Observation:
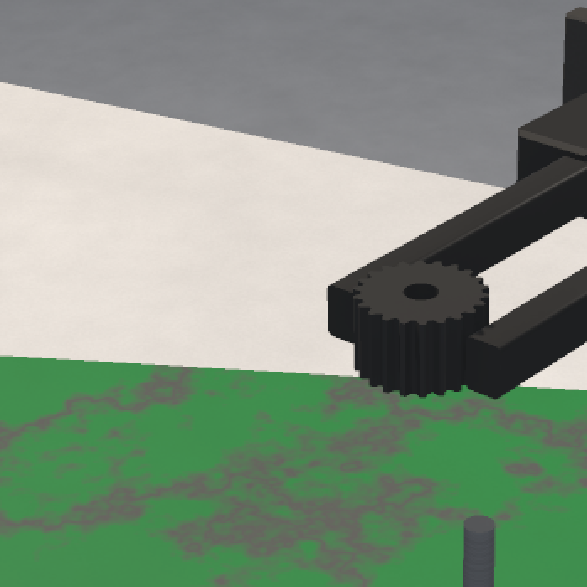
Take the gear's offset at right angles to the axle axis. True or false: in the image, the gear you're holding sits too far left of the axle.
True
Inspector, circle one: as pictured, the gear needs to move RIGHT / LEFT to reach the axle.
Right
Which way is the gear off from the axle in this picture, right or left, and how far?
Left, 10.0 mm
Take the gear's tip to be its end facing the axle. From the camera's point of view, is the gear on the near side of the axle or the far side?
The far side.
